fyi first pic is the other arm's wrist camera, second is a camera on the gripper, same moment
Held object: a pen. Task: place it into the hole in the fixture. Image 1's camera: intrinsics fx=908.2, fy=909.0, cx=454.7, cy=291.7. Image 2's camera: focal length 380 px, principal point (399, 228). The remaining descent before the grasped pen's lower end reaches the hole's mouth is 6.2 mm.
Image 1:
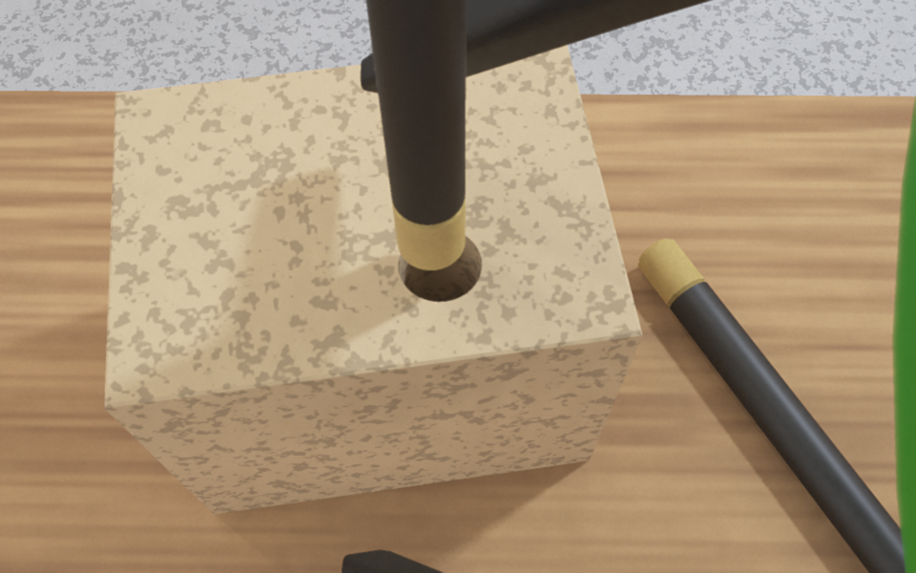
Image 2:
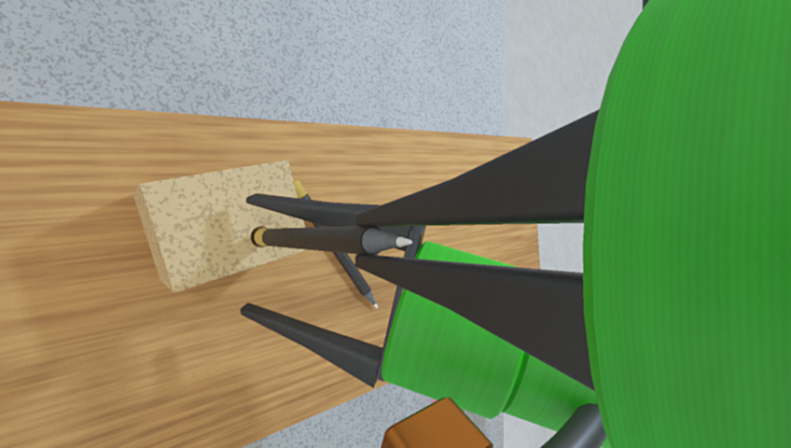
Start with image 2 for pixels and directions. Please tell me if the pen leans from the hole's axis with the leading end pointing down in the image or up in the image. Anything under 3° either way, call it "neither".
neither
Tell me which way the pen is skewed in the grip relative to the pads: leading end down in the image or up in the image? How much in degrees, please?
0°
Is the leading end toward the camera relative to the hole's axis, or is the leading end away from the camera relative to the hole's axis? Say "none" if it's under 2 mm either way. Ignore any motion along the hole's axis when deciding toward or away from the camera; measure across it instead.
none
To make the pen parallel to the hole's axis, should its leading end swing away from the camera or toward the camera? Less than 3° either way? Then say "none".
none
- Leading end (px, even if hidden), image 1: (431, 243)
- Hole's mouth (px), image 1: (440, 264)
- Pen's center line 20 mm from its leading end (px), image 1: (426, 166)
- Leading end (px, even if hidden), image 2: (262, 237)
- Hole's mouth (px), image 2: (261, 236)
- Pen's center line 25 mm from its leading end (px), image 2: (278, 237)
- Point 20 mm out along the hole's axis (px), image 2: (273, 237)
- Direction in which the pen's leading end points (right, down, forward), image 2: [-0.61, 0.01, 0.79]
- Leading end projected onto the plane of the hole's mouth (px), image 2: (259, 236)
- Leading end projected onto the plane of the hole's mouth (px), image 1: (432, 263)
